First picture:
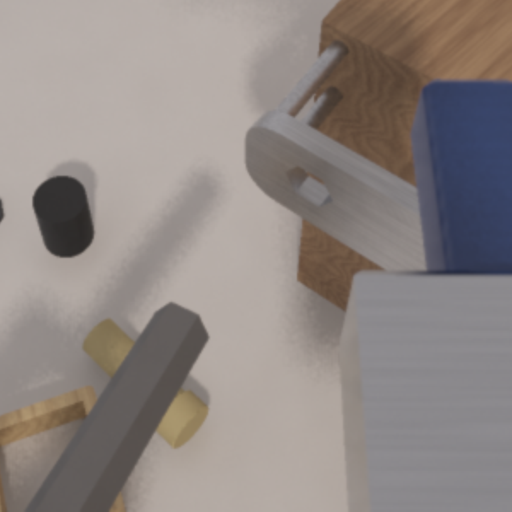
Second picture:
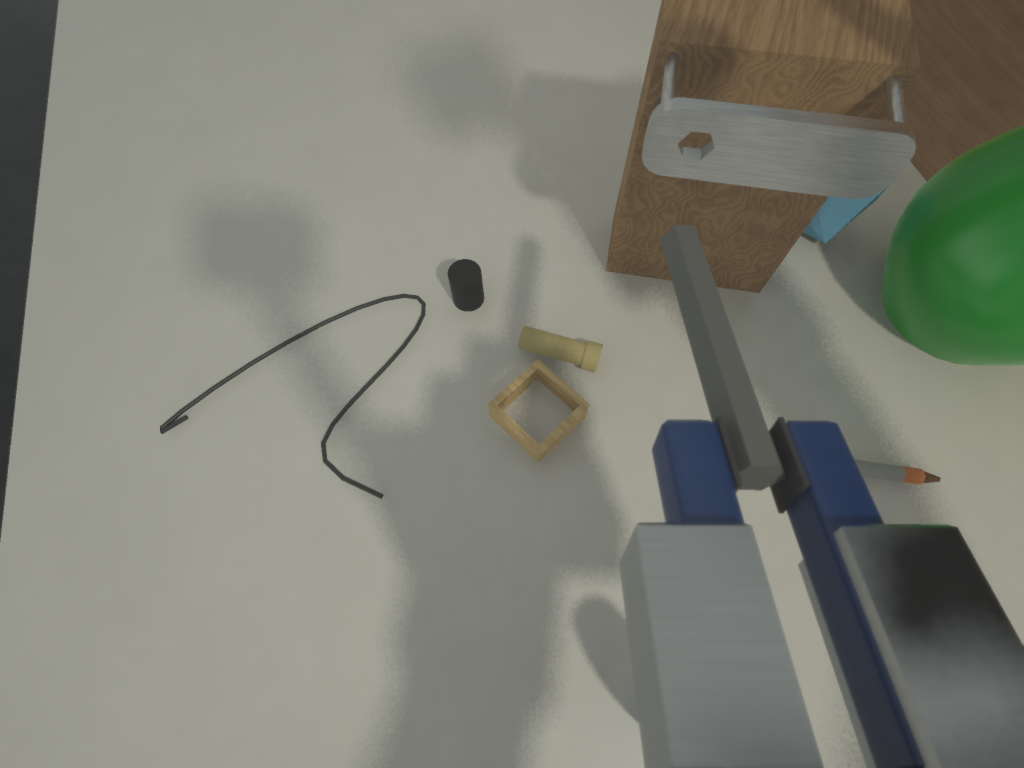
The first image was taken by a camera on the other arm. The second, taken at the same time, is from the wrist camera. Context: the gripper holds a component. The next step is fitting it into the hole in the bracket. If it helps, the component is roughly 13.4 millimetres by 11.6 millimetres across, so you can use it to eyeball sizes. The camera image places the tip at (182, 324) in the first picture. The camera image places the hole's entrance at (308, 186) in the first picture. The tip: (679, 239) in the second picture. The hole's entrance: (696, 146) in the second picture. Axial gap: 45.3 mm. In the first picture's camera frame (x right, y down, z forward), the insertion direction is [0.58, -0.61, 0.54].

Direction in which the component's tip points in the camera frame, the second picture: [0.00, -0.78, 0.63]
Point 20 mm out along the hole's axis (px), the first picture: (261, 247)
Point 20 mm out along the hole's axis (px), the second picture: (693, 185)
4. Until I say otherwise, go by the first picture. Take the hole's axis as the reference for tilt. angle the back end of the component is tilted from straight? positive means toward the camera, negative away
+17°
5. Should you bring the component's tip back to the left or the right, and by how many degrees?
The right, 6°
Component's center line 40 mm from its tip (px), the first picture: (85, 481)
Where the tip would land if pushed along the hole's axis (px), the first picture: (296, 179)
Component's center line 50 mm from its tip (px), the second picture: (714, 346)
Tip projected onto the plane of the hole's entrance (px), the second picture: (686, 145)
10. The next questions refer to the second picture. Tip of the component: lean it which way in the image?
Right
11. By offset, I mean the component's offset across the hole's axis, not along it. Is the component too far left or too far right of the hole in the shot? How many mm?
Left, 3.4 mm
